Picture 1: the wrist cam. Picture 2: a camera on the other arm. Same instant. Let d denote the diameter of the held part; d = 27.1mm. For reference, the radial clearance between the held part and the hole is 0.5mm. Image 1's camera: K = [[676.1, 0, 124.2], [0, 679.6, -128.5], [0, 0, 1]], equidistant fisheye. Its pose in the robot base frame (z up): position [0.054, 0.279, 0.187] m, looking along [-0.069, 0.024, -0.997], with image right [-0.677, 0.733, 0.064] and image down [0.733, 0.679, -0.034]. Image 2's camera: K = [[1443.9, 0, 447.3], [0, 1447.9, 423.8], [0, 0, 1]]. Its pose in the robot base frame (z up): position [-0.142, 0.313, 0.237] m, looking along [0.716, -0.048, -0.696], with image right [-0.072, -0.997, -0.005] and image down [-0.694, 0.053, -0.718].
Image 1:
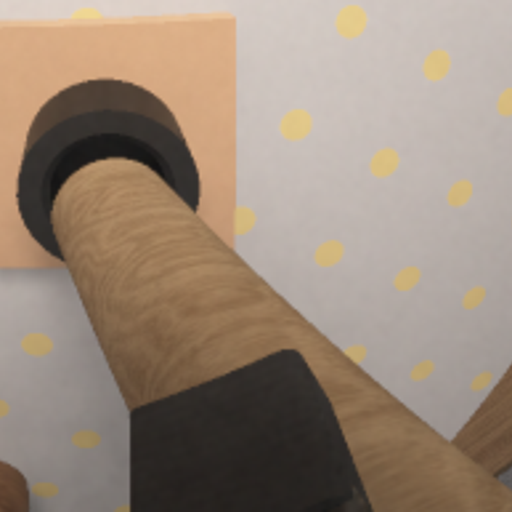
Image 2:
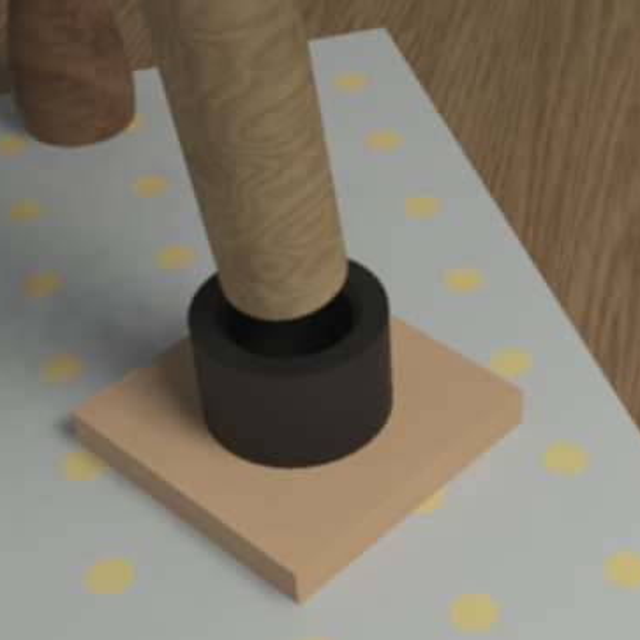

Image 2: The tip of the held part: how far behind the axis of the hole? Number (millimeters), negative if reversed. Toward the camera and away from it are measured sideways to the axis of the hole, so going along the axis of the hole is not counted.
0.0

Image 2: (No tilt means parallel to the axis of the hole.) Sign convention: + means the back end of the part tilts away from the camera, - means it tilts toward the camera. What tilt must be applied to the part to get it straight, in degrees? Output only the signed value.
+10

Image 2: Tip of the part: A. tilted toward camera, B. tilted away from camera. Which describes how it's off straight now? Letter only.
B

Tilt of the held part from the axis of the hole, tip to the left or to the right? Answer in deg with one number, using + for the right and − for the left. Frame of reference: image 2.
+5
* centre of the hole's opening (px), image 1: (108, 195)
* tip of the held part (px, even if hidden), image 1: (110, 212)
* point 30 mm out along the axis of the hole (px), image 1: (115, 257)
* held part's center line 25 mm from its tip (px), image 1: (139, 256)
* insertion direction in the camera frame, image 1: [-0.06, 0.03, 1.00]
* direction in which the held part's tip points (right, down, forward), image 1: [-0.24, 0.12, 0.96]
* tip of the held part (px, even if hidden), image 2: (285, 275)
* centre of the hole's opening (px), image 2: (288, 309)
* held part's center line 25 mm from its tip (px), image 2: (265, 193)
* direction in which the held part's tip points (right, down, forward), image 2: [0.06, 0.57, 0.82]
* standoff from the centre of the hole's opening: 9.3 mm
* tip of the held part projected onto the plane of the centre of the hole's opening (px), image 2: (288, 309)
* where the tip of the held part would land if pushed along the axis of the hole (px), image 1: (108, 194)
